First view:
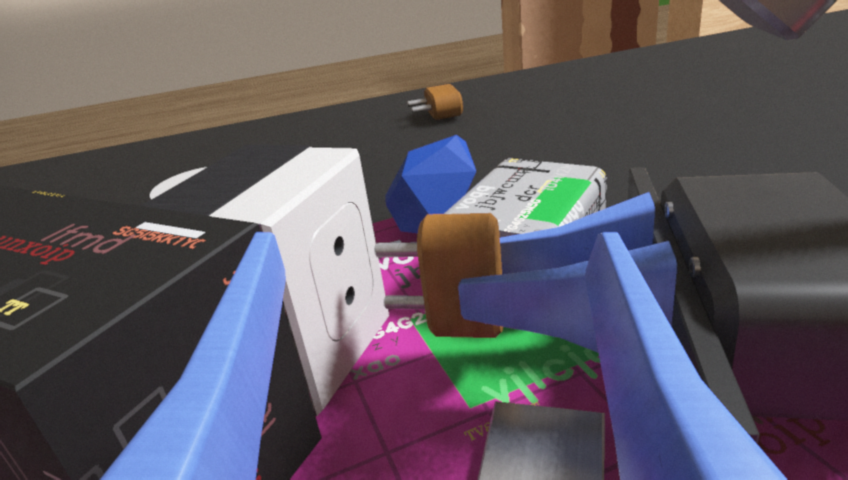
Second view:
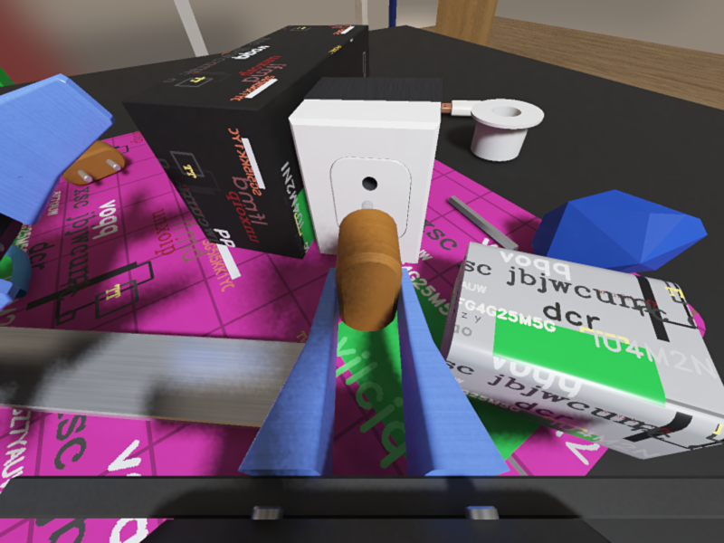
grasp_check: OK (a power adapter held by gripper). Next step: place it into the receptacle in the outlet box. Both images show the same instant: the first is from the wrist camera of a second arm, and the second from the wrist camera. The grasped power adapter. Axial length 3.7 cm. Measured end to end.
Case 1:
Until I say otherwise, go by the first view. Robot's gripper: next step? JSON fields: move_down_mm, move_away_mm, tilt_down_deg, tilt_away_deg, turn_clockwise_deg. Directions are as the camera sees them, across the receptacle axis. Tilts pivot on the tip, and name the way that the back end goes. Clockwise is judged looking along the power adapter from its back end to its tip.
{"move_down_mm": -0.4, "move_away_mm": -1.2, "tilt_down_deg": 7, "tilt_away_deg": -9, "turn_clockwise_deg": -2}
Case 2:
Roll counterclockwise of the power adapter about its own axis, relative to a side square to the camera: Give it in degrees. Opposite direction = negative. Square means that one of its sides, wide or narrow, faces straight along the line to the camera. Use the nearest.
+30.9
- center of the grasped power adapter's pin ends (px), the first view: [380, 277]
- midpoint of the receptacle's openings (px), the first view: [344, 271]
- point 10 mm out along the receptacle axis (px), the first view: [372, 274]
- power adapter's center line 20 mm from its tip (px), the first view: [442, 276]
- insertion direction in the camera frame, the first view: [-0.92, -0.08, 0.38]
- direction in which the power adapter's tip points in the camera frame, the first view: [-0.97, 0.02, 0.22]
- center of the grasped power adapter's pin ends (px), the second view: [366, 224]
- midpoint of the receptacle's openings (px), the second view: [370, 203]
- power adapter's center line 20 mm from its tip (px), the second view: [367, 261]
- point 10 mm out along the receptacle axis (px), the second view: [366, 218]
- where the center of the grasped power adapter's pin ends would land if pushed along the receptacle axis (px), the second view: [372, 205]
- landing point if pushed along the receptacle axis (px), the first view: [346, 272]
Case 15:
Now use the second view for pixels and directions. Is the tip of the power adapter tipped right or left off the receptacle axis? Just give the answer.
left
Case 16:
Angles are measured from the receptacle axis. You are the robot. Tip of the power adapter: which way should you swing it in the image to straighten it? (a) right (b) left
a
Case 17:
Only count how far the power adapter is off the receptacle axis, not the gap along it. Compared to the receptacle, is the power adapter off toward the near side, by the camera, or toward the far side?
Toward the far side, 0.8 mm.
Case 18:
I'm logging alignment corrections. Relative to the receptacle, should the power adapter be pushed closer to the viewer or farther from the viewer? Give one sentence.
It should be pushed closer to the viewer.
